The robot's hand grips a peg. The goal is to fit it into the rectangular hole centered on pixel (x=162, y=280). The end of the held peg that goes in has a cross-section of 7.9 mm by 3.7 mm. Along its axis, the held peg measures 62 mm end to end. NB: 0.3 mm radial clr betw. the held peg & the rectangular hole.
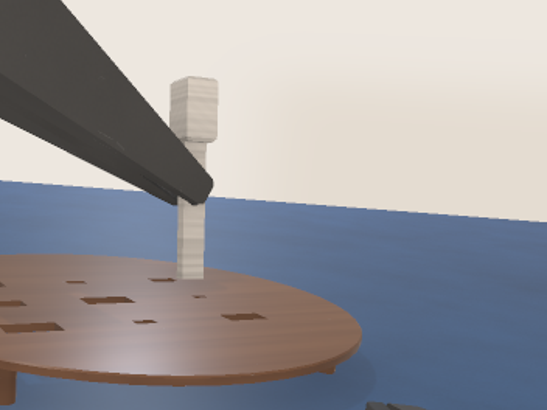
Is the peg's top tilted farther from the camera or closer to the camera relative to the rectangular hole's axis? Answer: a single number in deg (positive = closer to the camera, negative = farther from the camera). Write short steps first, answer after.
If it were straight, the peg would be seen about 79° from end-on
It's seen about 87° from end-on
Its top leans 87 - 79 = 8° farther from the camera, so its tip points closer to the camera
So: -8
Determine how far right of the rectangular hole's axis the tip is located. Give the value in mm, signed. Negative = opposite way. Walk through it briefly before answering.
Tip at (189, 278), rectangular hole at (162, 280)
Gap along the axis ≈ 0.5 mm
Pushed straight in, it lands at (189, 279)
Its miss has a component of 26.8 px right
Scale that way ≈ 3.11 px/mm
Offset = 26.8 / 3.11 = 8.6 mm
So: 8.6
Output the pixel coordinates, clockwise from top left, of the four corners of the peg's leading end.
(176, 278), (197, 277), (203, 278), (182, 278)
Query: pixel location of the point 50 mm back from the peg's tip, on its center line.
(193, 120)
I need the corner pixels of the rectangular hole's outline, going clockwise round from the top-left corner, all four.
(148, 278), (171, 278), (177, 281), (154, 281)
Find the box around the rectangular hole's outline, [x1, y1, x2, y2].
[148, 278, 177, 281]
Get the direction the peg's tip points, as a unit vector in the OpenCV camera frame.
[-0.01, 0.99, 0.12]
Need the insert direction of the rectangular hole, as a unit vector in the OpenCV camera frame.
[-0.08, 0.96, 0.26]
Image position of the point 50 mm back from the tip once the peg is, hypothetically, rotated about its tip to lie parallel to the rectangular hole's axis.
(206, 119)
